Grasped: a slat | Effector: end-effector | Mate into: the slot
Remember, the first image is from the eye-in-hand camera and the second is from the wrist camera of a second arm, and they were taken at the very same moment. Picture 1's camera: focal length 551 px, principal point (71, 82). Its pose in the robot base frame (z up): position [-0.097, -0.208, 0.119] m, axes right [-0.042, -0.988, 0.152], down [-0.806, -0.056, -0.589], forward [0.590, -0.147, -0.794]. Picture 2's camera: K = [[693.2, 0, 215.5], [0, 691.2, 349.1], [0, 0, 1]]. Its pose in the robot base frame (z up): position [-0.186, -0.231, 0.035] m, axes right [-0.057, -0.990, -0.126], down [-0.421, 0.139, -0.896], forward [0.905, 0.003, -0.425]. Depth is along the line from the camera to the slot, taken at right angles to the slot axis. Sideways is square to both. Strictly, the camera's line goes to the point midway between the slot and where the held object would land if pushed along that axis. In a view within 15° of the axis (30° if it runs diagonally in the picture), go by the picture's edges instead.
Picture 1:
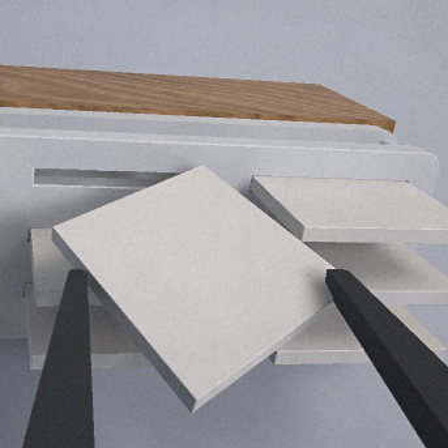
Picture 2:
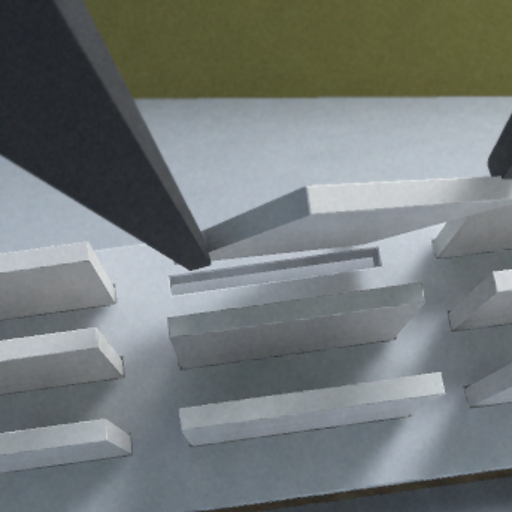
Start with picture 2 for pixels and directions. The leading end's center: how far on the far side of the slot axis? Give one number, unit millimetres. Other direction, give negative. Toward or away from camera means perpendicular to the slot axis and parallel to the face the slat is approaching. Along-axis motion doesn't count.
1.1

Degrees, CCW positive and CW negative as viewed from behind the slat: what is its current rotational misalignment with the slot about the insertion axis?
5°

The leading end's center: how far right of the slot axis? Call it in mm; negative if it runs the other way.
-0.9

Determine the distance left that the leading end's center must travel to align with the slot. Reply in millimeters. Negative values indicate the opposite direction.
-0.9

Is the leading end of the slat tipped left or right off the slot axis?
left

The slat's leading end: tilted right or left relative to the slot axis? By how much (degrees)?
left, 31 degrees

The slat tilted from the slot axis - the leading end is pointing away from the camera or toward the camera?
away

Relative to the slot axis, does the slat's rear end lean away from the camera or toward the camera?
toward

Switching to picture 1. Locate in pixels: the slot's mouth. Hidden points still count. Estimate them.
(123, 179)

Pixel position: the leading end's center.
(133, 198)

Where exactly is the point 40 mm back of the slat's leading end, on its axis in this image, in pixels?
(253, 313)

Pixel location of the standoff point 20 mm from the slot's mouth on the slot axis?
(140, 213)

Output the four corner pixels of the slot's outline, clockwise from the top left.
(34, 169), (209, 175), (206, 189), (33, 184)

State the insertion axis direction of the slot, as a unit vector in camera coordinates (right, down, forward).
[-0.13, -0.26, 0.96]

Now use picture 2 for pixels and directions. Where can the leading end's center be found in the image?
(274, 244)

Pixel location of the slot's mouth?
(274, 271)

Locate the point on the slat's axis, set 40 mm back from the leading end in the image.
(400, 203)

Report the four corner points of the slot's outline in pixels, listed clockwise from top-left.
(169, 277), (377, 247), (380, 266), (171, 295)

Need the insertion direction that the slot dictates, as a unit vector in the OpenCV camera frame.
[0.03, 0.23, 0.97]

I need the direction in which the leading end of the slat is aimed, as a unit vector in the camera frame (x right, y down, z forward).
[-0.47, 0.05, 0.88]

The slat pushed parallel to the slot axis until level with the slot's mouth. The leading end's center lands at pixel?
(271, 266)

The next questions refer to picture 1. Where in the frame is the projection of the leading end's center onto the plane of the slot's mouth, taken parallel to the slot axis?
(121, 175)

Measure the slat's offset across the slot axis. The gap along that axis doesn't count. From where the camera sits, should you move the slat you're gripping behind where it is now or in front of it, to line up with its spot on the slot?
Behind

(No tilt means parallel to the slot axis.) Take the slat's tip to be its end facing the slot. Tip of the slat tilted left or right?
Left

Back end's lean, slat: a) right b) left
a
